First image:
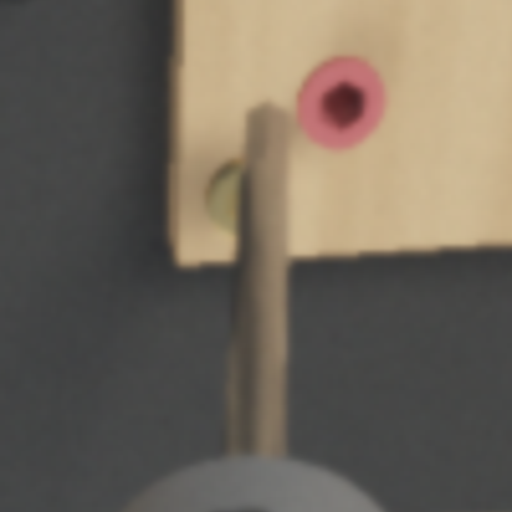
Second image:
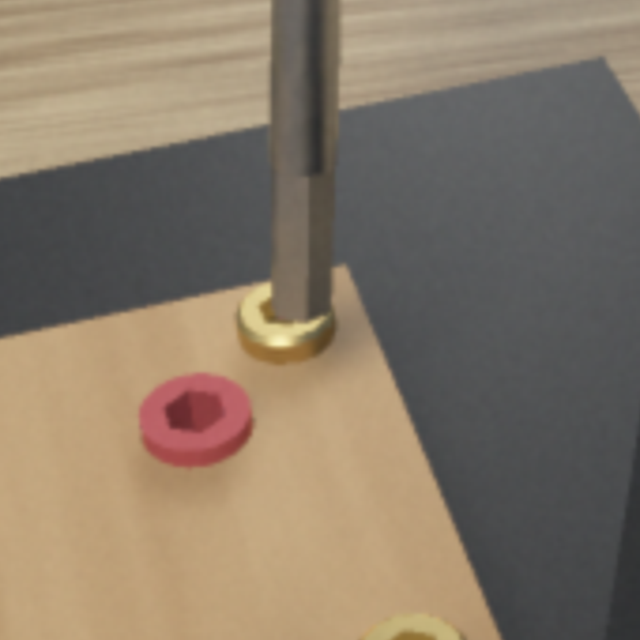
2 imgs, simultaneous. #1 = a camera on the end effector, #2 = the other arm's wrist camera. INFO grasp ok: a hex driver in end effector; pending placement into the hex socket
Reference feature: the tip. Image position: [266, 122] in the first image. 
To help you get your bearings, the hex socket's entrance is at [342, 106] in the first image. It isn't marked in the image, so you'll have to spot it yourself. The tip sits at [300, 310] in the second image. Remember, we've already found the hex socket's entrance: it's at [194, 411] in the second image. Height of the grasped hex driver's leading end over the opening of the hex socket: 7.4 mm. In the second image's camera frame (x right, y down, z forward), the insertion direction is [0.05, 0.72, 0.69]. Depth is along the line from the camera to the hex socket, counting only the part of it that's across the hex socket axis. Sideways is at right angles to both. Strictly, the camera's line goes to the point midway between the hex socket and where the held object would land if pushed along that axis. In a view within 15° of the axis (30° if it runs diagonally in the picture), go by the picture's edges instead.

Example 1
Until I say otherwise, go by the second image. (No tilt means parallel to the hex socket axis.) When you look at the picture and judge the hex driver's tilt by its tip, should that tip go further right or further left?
The tip should go further right.
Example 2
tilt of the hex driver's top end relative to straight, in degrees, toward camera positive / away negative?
-11°
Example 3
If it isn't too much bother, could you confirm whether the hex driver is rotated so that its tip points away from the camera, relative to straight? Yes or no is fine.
No
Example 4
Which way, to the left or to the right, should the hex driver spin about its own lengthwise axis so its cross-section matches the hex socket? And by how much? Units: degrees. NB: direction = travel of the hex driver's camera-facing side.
right, 3°
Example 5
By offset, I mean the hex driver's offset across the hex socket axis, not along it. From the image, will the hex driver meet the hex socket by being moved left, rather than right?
Yes
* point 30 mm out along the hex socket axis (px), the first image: [408, 223]
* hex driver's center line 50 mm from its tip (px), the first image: [251, 480]
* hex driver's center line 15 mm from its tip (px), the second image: [304, 82]
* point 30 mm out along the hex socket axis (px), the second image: [128, 5]
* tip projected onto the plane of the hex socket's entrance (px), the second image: [310, 398]
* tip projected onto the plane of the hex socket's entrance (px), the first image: [254, 97]
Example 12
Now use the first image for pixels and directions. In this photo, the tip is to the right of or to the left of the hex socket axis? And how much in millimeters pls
left, 5.8 mm
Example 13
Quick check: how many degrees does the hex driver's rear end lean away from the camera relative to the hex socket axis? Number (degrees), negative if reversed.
5
